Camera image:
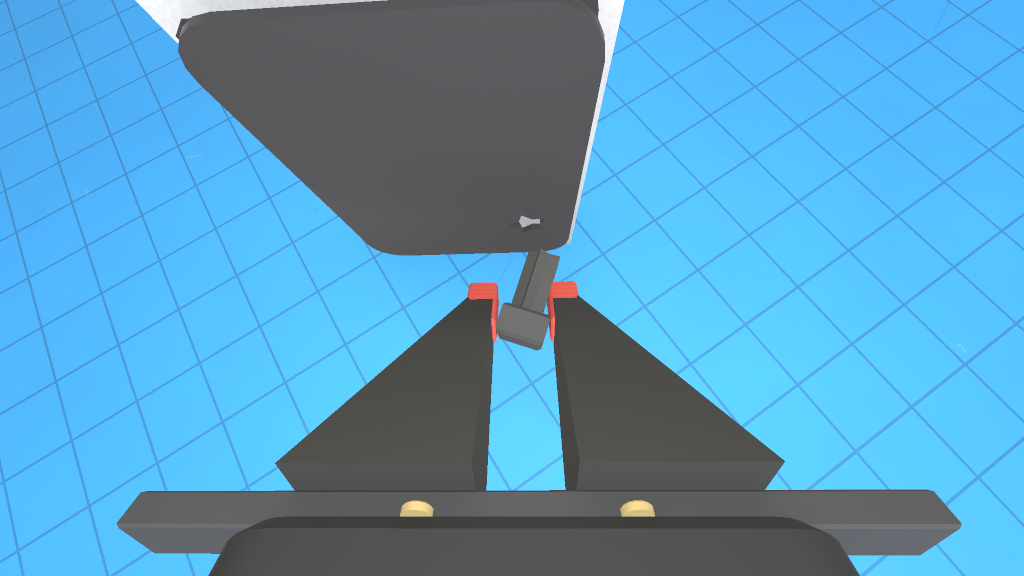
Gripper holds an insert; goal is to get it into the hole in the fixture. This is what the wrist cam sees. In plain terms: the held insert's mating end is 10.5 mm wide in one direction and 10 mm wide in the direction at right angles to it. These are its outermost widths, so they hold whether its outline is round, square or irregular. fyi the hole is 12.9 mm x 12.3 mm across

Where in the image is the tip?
(545, 256)

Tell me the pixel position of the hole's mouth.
(528, 224)

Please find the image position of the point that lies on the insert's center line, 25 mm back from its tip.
(521, 332)

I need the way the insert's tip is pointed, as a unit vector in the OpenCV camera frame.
[0.31, -0.92, 0.25]

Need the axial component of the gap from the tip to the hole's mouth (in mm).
11.0 mm

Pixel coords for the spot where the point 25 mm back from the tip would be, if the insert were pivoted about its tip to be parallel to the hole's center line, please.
(548, 336)

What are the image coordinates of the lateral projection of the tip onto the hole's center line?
(529, 256)

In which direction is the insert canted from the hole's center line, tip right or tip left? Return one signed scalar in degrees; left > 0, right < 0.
-19

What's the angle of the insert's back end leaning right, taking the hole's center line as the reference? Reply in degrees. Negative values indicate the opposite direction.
-19

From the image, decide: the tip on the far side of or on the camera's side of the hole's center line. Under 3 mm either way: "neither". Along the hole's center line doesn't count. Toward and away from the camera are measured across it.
neither

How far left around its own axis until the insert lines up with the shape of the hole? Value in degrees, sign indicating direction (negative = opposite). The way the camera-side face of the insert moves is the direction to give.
1

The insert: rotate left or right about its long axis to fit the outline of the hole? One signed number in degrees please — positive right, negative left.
-1

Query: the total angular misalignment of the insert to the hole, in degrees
19°
